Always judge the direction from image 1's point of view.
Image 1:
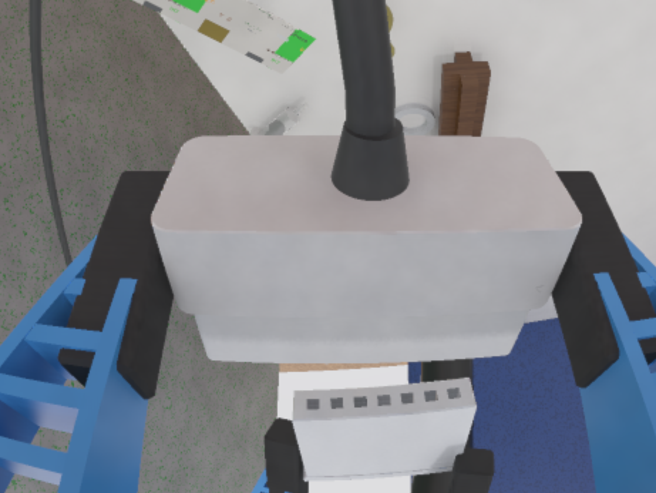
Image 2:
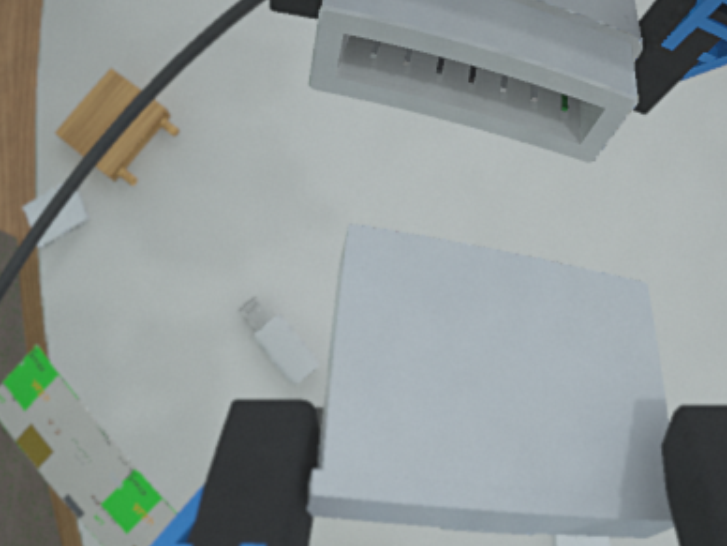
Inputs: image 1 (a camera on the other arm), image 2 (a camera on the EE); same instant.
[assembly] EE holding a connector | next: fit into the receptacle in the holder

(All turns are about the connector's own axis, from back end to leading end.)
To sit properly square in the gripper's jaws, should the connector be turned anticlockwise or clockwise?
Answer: clockwise
